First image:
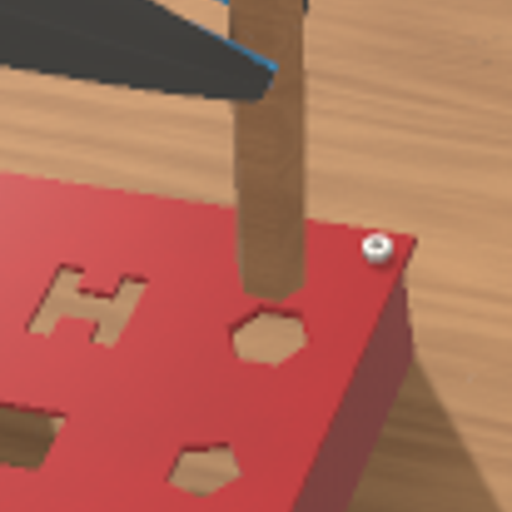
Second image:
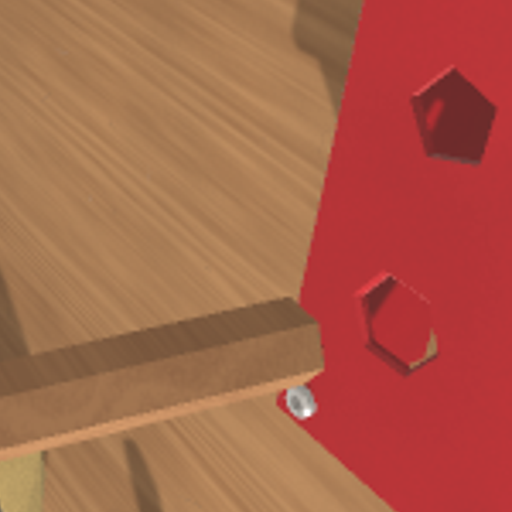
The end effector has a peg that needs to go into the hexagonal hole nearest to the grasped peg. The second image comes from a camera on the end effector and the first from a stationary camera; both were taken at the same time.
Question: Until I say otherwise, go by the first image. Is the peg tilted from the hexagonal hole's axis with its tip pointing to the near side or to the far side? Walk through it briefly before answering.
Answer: If it were straight, the peg would be seen about 46° from end-on
It's seen about 43° from end-on
Its tail end leans 46 - 43 = 3° to the near side, so its tip points to the far side
Final answer: Far side
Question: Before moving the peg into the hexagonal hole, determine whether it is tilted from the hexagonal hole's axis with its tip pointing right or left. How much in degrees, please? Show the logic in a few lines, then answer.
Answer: Tip at (272, 277)
50 mm back along its center line: (267, 55)
If it were straight, that would be at (231, 46)
The difference has a component of 33.3 px right
At about 6.5 px/mm, that's 33.3 / 6.5 = 5.1 mm
Its tail end leans asin(5.1 / 50) = 6° that way, so its tip points left
Final answer: 6° left
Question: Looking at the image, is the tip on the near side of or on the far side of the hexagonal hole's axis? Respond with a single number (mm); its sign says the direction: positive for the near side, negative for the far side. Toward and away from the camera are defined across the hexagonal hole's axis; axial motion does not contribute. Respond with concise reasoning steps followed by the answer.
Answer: The first image: tip at (272, 277), hexagonal hole at (268, 334)
The second image: tip at (298, 340), hexagonal hole at (394, 324)
Let g be the gap along the axis, d the offset away from the first image's camera, and s the offset to the right in the first image
s ≈ 2.2 mm
In the first image it looks 9.1 mm out along the axis: 0.71 g + 0.7 d = 9.1
In the second image it looks -2.4 mm across the axis (down is positive): 0.92 d - 0.39 s = -2.4
Solving: g = 14.5 mm, d = -1.7 mm
Final answer: 1.7
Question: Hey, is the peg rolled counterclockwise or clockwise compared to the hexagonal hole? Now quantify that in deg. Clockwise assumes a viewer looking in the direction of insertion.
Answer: 0°
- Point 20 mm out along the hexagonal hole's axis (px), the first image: (253, 248)
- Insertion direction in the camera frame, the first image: [0.07, 0.69, 0.72]
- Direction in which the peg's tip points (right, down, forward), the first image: [-0.04, 0.66, 0.75]
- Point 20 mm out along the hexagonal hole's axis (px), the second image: (278, 367)
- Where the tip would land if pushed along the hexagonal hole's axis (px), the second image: (379, 310)
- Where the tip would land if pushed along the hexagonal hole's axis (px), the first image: (282, 338)
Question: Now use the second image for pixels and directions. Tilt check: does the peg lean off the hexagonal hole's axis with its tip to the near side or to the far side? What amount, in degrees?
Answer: 4° to the near side
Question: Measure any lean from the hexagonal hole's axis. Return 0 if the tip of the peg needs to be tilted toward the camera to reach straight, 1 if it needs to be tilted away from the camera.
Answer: 1
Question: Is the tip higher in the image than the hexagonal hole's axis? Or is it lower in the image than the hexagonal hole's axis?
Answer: Higher
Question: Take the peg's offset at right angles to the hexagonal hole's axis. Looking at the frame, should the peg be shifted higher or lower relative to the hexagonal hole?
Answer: Lower
